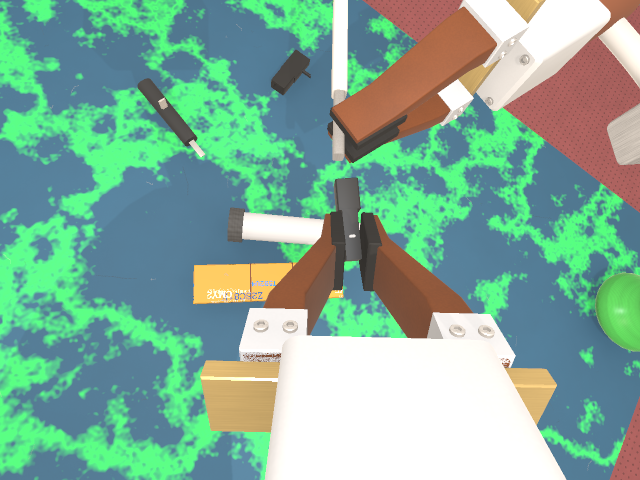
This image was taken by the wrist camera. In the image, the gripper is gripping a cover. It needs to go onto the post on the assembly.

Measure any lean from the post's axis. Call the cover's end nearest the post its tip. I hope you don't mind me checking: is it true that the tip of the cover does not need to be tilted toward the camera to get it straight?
Yes
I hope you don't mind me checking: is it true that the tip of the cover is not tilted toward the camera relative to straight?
No
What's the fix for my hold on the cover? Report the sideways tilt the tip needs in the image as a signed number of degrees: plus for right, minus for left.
6°
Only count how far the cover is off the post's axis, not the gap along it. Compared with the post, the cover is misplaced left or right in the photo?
Right
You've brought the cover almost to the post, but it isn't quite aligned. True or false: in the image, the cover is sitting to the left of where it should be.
False
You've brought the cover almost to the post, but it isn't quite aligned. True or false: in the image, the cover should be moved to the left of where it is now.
True
